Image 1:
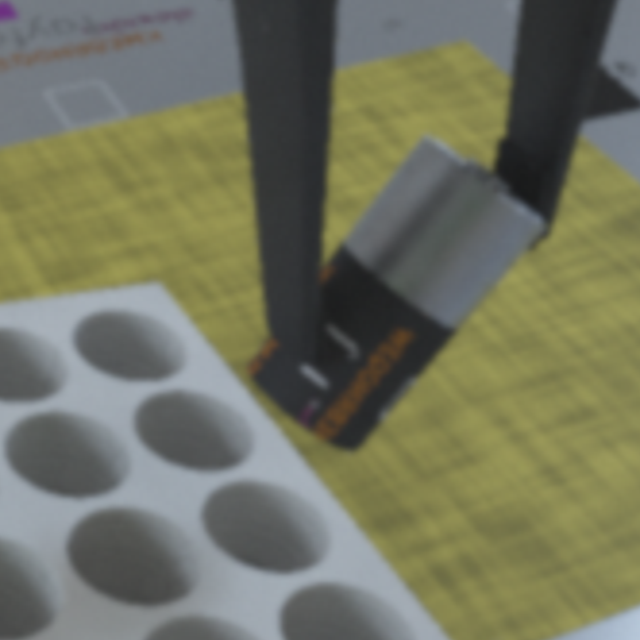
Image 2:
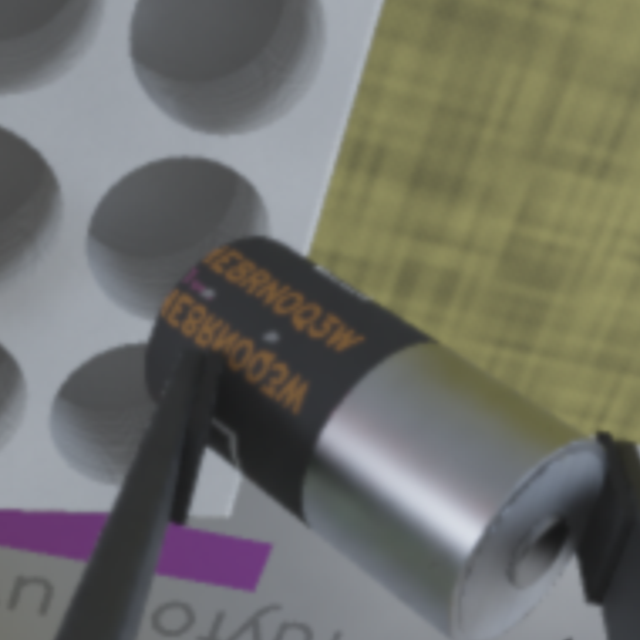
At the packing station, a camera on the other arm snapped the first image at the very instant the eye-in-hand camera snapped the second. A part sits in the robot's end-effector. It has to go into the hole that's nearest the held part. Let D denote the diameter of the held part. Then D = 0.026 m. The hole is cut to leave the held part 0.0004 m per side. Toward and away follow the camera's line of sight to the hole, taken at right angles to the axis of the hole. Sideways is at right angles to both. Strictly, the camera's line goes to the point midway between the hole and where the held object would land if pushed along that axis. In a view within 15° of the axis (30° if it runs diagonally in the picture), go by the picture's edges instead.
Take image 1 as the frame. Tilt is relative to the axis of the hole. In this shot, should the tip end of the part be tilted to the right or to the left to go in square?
It should be tilted to the right.

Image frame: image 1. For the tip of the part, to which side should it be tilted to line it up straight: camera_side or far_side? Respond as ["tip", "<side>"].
["tip", "far_side"]

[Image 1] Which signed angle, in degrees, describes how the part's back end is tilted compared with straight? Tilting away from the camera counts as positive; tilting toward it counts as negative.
+22°

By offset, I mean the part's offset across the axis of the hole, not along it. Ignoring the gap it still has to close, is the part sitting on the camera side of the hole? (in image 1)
No

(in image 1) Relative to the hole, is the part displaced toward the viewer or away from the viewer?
Away from the viewer

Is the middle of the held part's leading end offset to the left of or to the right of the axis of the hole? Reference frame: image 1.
left

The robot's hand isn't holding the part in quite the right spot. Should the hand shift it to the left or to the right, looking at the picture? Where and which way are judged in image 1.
It should shift it to the right.

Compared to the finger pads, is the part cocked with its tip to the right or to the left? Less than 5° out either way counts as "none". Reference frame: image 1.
left
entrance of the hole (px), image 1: (266, 525)
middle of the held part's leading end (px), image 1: (302, 408)
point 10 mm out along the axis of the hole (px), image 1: (280, 488)
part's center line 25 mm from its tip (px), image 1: (390, 298)
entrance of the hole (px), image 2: (180, 242)
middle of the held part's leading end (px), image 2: (226, 329)
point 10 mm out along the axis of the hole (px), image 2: (194, 274)
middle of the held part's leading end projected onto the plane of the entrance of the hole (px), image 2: (182, 230)
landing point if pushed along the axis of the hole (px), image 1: (260, 519)
